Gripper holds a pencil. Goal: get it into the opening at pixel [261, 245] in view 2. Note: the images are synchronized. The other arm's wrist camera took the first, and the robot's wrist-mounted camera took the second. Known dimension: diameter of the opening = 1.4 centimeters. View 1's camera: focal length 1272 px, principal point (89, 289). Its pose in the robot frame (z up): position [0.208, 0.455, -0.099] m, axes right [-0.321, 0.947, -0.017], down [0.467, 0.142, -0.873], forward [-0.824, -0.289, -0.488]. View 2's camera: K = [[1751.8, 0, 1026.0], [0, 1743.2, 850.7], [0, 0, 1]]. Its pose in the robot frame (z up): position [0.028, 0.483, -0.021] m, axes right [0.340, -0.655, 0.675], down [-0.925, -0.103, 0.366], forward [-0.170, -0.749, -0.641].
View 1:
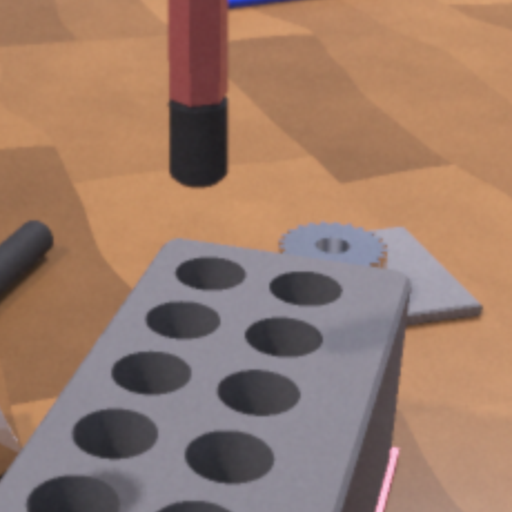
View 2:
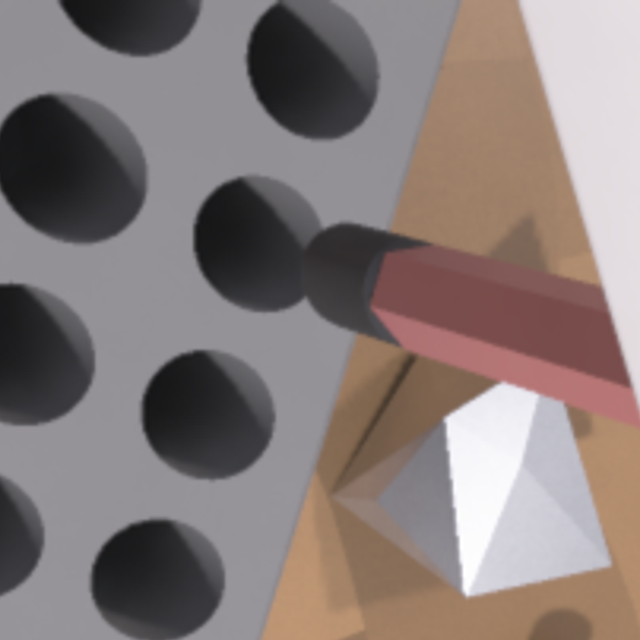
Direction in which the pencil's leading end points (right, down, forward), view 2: [-0.70, -0.34, 0.63]
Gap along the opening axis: 37.8 mm
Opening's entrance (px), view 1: (151, 372)
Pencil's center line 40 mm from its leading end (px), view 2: (587, 346)
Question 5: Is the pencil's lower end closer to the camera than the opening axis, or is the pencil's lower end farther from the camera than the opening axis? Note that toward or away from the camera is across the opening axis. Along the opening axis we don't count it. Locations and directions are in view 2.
Closer
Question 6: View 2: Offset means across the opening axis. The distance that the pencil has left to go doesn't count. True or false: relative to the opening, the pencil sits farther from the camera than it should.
False
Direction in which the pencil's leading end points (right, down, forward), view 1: [0.05, 0.86, 0.50]
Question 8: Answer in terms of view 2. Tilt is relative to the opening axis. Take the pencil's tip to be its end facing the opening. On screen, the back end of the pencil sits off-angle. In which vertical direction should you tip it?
Down
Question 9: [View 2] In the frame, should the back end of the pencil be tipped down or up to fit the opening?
down
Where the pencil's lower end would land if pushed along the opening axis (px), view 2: (189, 218)
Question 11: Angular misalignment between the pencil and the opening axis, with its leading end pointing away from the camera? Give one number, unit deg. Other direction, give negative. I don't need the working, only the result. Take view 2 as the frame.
-1
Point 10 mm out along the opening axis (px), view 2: (299, 259)
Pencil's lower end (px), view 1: (198, 178)
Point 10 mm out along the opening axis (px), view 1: (151, 322)
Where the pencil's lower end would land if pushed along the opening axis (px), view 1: (193, 379)
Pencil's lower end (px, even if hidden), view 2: (345, 274)
